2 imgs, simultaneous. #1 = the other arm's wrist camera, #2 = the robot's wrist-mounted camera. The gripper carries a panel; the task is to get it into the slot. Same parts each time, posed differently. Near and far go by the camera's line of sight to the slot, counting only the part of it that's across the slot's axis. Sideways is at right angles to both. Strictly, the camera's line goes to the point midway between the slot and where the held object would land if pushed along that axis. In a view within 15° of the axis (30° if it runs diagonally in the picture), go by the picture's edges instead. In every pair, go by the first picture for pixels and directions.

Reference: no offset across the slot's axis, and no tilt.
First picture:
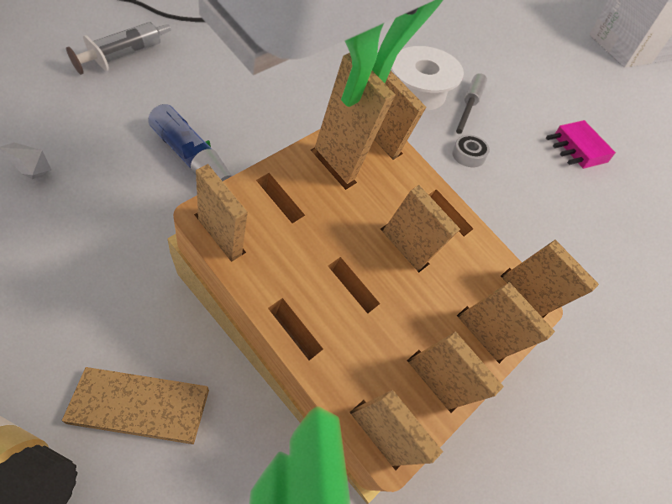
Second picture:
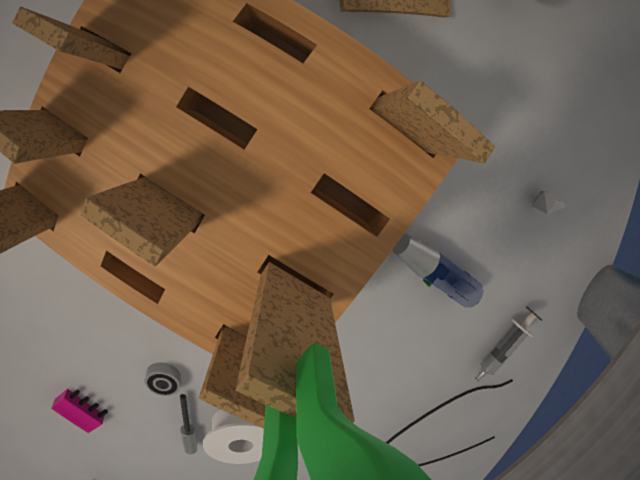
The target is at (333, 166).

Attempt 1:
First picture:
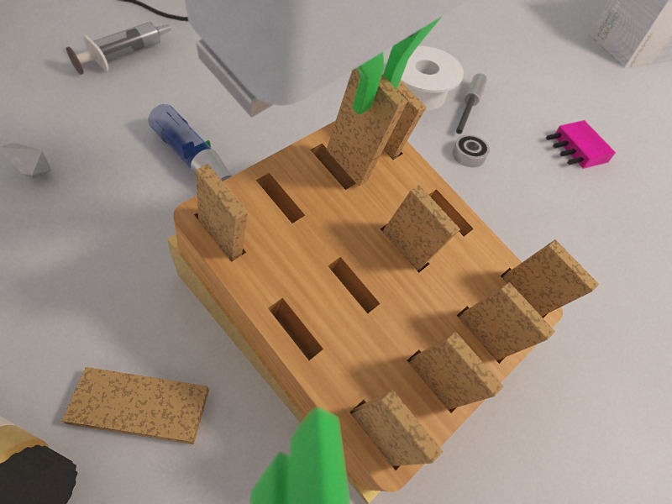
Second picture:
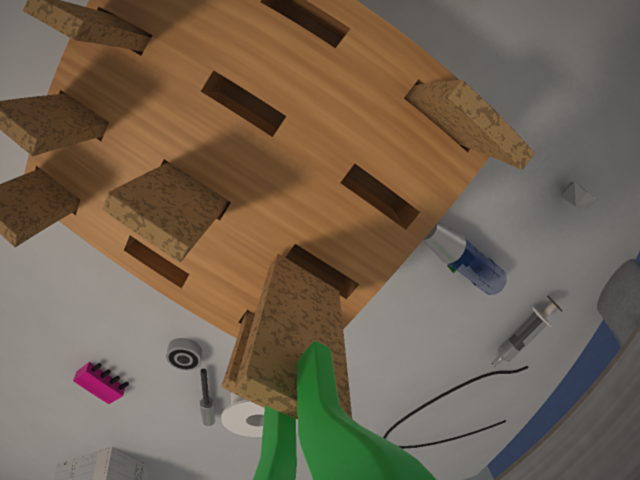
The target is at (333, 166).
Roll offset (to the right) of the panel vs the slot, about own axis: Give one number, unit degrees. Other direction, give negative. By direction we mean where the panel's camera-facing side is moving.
+0.4

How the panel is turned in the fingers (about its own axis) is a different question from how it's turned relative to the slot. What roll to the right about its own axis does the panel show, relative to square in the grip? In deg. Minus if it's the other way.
-0.1

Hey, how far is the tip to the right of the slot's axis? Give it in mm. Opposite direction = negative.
+5.4

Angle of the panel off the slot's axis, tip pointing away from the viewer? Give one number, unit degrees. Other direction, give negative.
+2.2

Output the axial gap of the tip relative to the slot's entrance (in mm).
3.0 mm

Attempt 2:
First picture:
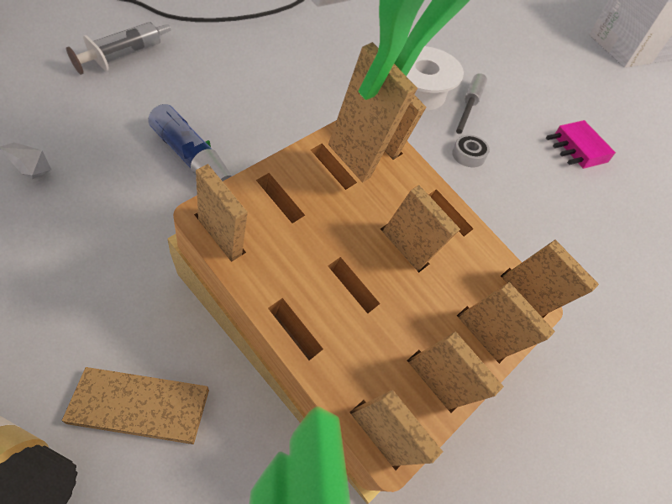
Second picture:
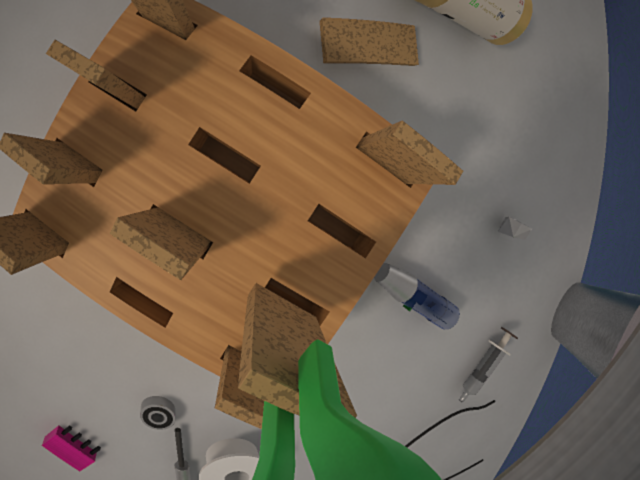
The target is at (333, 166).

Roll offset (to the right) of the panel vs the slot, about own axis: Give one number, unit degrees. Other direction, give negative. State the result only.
0.0

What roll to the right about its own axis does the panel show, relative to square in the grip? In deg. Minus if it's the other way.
0.0

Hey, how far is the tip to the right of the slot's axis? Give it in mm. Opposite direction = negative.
+5.6

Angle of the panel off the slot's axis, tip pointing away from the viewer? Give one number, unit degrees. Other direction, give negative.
0.0

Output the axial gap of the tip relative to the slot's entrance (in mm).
11.4 mm

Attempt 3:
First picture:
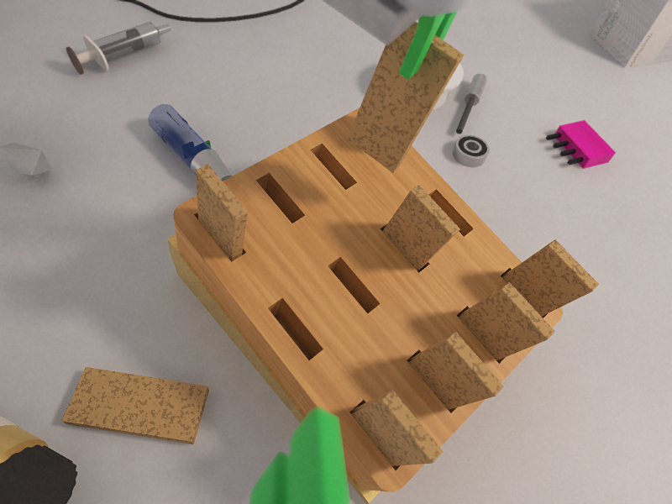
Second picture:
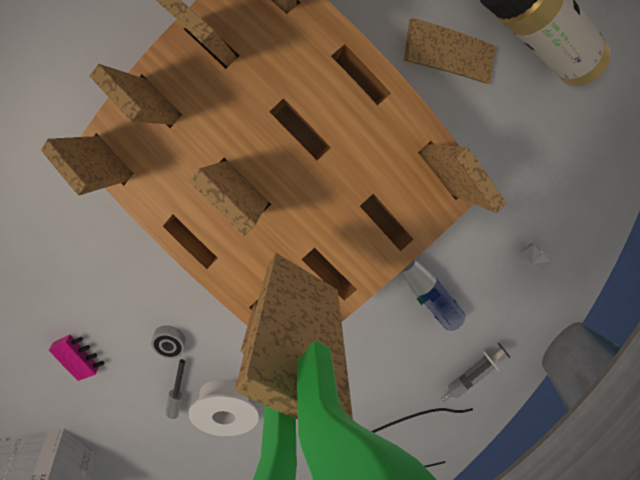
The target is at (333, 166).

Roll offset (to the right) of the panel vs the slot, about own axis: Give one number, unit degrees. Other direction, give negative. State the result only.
+12.3

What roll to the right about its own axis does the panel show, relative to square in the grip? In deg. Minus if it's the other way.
+0.1

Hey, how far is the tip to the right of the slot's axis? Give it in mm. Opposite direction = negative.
+13.3

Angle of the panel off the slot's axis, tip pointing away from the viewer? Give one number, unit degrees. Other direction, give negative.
-5.3

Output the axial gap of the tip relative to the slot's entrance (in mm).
27.4 mm

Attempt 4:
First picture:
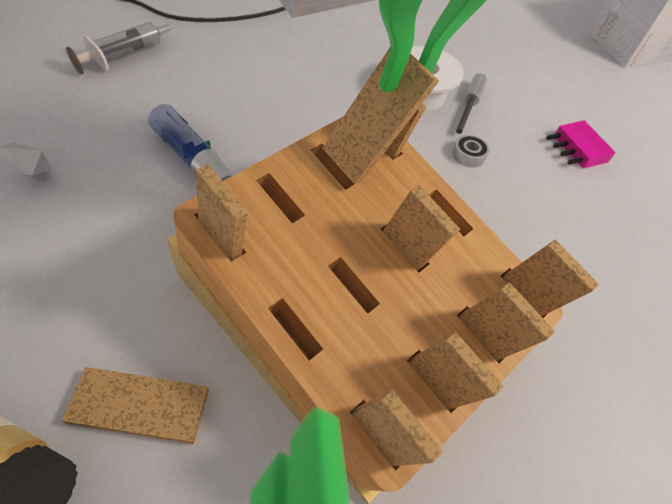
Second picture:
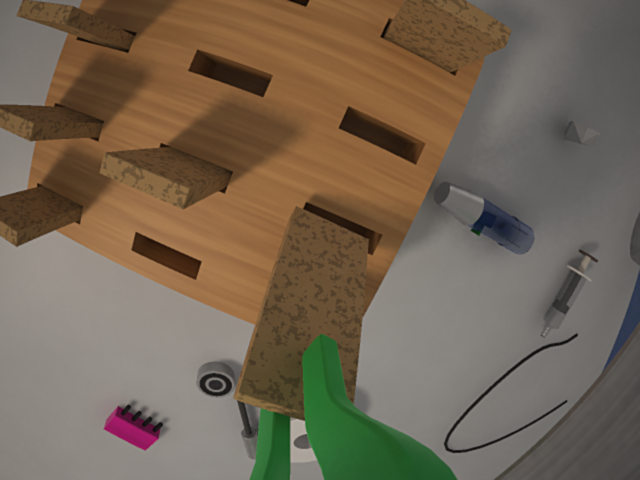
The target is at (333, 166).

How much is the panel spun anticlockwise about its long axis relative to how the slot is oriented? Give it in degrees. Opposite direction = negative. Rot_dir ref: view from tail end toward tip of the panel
-3.7

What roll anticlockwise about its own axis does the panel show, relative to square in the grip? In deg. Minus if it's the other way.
+9.5

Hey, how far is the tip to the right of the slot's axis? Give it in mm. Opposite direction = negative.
+3.2

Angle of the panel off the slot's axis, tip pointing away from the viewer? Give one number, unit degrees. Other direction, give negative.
-26.6

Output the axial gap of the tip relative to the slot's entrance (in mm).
4.9 mm

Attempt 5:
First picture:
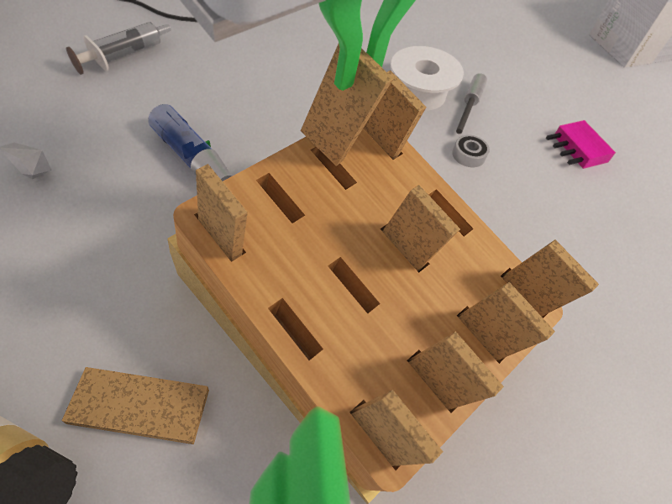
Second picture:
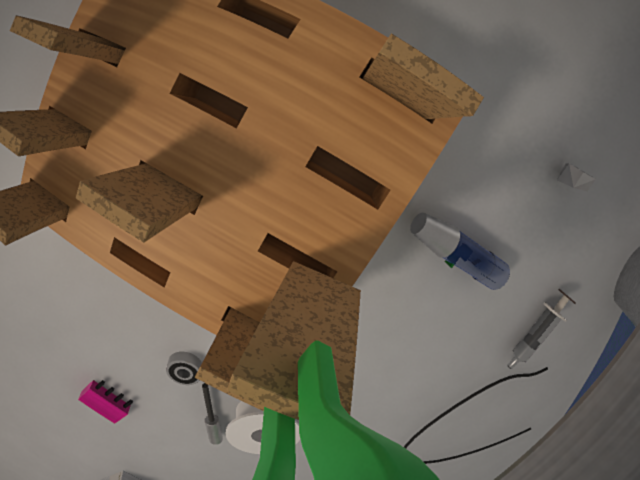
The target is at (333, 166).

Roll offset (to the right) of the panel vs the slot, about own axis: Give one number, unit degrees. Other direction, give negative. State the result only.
+8.1

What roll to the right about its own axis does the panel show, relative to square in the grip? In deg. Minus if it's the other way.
+11.7

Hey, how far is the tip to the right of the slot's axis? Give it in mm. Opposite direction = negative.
-8.4

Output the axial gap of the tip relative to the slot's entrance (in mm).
2.5 mm
